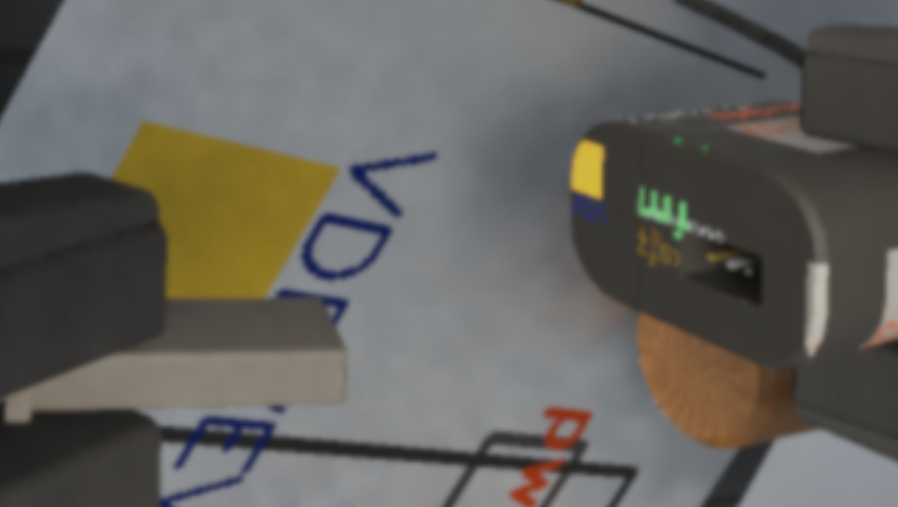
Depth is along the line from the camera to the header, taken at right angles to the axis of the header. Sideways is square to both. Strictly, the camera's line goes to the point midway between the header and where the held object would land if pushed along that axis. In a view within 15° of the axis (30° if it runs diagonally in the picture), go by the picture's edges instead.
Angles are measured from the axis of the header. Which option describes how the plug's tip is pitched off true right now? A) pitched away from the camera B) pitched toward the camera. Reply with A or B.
B
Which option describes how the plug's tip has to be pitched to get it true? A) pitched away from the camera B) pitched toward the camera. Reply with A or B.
A
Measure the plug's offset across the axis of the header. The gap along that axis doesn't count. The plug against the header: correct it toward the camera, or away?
away
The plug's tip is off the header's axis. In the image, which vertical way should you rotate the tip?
Up
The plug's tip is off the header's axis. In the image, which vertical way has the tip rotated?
Down
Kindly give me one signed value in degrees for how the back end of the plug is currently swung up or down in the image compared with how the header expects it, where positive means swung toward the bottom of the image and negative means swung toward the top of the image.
-10°
